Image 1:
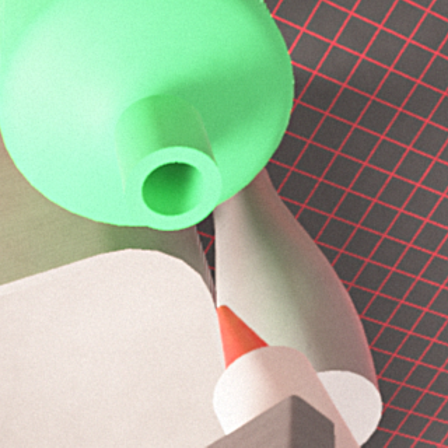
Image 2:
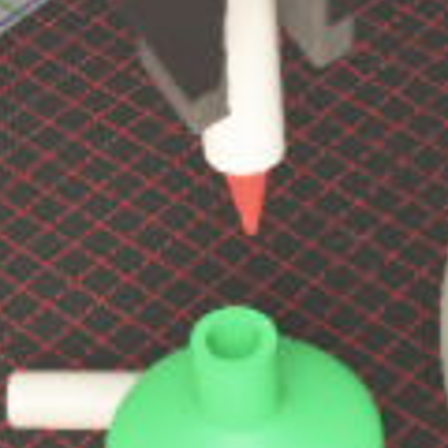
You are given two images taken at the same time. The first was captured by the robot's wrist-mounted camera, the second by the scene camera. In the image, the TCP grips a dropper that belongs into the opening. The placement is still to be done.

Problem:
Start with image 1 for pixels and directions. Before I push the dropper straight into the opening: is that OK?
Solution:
Not yet. Swing the dropper's rear end 8° left, pivoting on its tip. Move the dropper 2 mm left and 5 mm towards the camera. Then guide it straight in.
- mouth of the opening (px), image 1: [173, 189]
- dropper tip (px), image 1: [222, 309]
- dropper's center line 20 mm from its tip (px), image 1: [268, 397]
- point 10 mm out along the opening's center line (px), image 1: [182, 223]
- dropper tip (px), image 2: [251, 230]
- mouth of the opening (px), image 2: [233, 339]
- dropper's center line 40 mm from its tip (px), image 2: [236, 43]
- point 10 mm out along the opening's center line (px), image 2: [229, 303]
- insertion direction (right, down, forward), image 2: [0.04, 0.68, 0.73]
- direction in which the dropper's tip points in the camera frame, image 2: [0.04, 0.77, 0.63]
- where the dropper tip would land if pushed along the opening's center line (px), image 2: [260, 329]
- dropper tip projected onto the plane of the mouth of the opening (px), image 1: [193, 209]
